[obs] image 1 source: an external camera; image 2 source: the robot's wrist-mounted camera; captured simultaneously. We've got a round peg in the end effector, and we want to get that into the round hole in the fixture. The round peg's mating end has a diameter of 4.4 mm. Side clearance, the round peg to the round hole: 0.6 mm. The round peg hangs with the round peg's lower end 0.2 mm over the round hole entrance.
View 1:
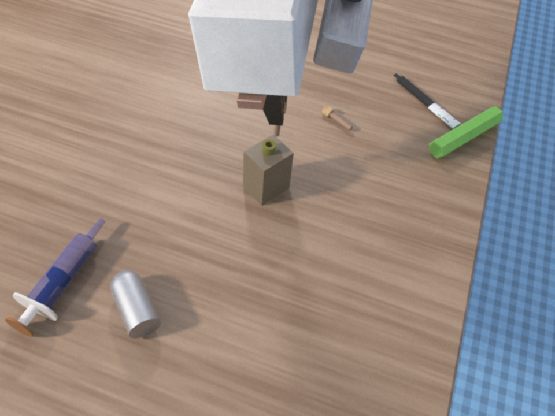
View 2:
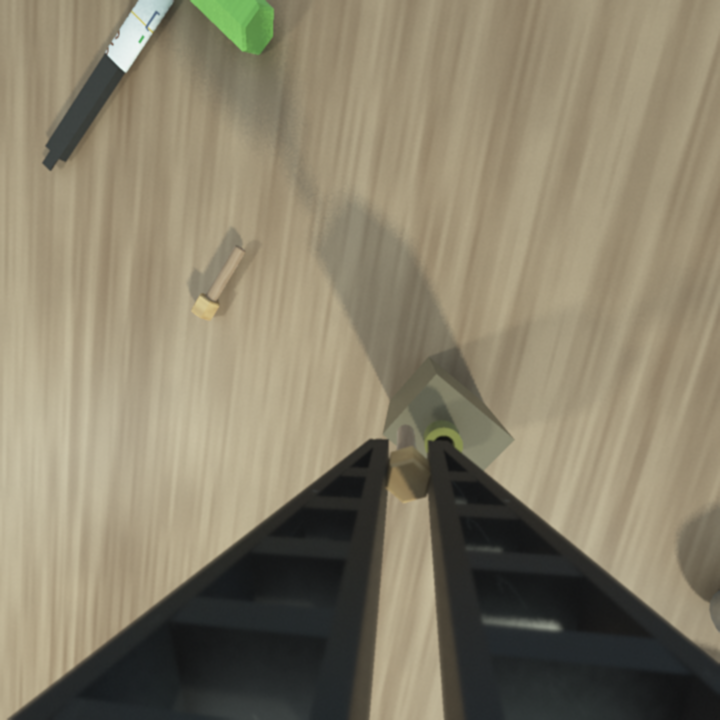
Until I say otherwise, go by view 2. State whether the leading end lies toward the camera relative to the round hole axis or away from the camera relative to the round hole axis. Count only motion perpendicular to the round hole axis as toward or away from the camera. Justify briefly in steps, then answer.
View 2: leading end at [405, 432], round hole at [443, 445]
View 1: leading end at [276, 134], round hole at [269, 144]
Let g be the gap along the axis, d the offset away from view 2's camera, and s the offset to the right in view 2
s ≈ -9.2 mm
In view 2 it looks -5.3 mm out along the axis: 0.35 g + 0.93 d + 0.12 s = -5.3
In view 1 it looks 6.9 mm out along the axis: 0.68 g - 0.01 d - 0.74 s = 6.9
Solving: g = 0.1 mm, d = -4.5 mm
So: toward

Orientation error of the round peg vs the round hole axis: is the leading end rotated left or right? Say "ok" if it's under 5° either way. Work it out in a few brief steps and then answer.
Leading end at [405, 432]
30 mm back along its center line: [408, 481]
If it were straight, that would be at [404, 485]
The difference has a component of 4.4 px right
At about 5.6 px/mm, that's 4.4 / 5.6 = 0.8 mm
Its back end leans asin(0.8 / 30) = 2° that way, so its leading end points left
So: ok
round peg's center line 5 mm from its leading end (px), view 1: [276, 130]
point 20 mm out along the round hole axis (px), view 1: [270, 123]
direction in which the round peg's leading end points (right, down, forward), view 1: [-0.07, 0.56, 0.82]
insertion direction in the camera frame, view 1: [-0.05, 0.59, 0.81]
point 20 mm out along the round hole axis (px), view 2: [452, 480]
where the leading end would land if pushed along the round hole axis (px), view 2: [405, 432]
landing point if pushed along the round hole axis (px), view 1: [276, 135]

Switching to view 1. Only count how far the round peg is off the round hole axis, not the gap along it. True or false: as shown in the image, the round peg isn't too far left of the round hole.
True
